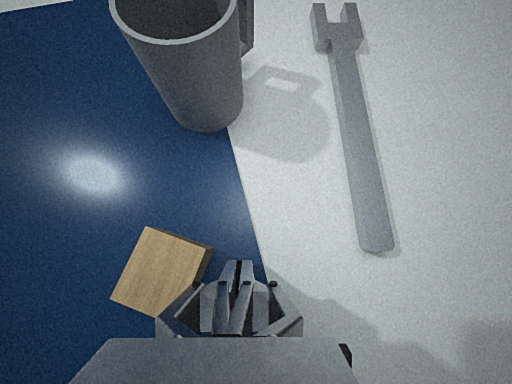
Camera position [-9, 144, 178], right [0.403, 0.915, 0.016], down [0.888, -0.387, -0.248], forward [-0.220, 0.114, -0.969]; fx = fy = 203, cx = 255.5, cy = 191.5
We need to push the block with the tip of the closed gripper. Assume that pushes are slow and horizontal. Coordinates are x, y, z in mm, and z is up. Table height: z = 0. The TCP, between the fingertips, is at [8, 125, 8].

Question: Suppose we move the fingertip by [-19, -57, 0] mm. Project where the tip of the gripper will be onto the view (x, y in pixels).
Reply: [161, 283]

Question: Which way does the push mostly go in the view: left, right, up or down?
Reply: left

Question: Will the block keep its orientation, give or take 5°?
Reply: No.
